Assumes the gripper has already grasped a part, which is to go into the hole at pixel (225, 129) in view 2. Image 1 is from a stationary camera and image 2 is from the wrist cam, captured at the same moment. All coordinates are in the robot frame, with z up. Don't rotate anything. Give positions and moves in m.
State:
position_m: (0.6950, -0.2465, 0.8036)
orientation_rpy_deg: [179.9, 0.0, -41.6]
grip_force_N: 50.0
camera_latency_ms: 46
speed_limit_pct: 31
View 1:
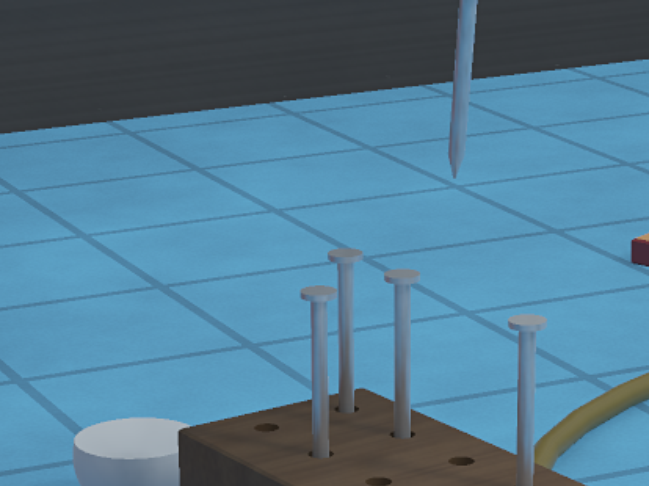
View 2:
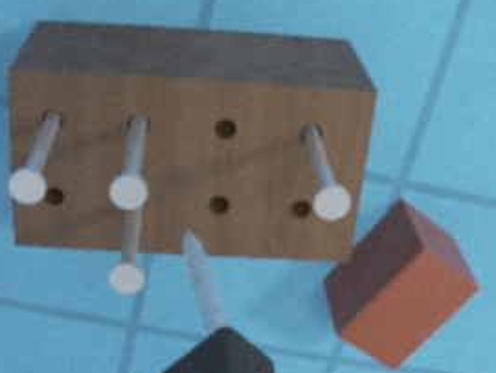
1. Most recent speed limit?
31%

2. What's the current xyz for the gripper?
(0.6950, -0.2465, 0.8036)
